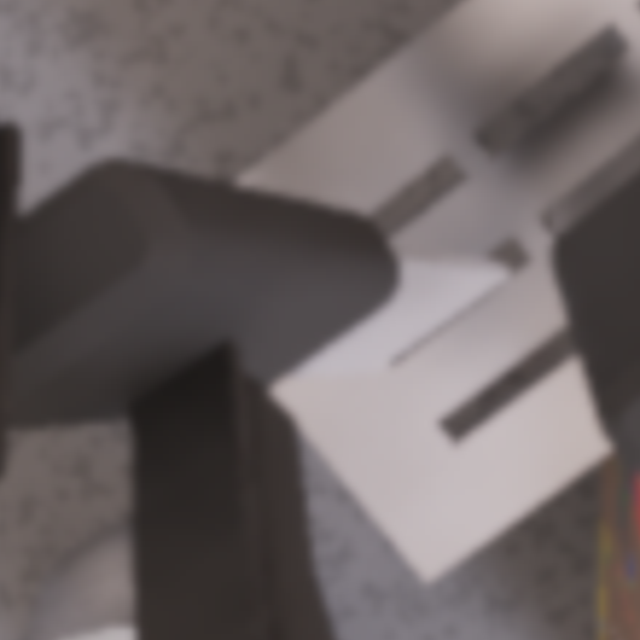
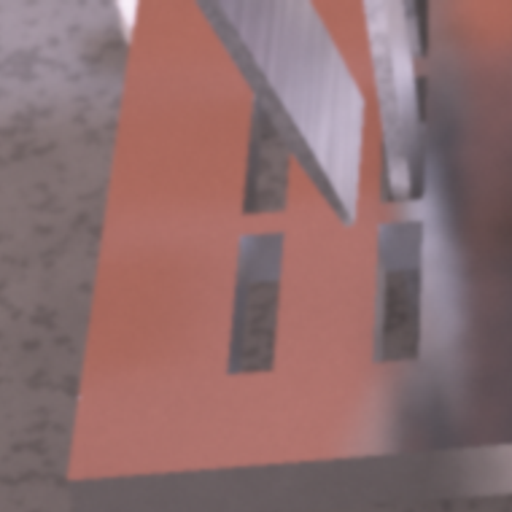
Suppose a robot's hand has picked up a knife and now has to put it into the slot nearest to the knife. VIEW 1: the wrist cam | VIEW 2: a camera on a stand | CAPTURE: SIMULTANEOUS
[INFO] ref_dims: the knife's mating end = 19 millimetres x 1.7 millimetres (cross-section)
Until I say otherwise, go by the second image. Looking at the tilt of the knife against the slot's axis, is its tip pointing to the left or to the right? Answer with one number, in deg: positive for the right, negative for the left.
20
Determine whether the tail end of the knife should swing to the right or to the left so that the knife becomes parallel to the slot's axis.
right
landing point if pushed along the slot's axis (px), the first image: (440, 289)
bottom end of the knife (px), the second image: (354, 162)
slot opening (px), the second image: (398, 289)
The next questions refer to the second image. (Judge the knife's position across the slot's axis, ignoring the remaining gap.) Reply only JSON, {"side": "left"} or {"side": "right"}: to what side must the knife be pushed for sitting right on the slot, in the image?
{"side": "right"}
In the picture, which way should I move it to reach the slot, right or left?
right
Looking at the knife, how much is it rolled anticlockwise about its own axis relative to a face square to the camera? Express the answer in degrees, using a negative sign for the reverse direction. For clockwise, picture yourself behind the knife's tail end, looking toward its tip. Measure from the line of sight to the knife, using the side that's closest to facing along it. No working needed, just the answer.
-20
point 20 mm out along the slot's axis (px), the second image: (369, 98)
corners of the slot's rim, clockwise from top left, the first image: (370, 342), (513, 234), (533, 260), (391, 368)
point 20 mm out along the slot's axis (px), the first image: (457, 346)
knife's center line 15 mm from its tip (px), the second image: (272, 29)
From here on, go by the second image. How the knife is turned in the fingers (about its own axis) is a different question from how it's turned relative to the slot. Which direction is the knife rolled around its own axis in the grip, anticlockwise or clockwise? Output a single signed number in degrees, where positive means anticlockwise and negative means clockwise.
-2
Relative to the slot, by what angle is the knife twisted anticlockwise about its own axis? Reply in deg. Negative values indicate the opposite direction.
-1
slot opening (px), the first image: (452, 301)
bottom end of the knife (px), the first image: (443, 318)
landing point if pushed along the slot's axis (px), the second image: (374, 292)
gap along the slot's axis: 13.8 mm
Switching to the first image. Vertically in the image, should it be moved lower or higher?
Lower
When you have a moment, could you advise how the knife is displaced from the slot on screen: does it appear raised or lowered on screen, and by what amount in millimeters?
Raised, 1.5 mm
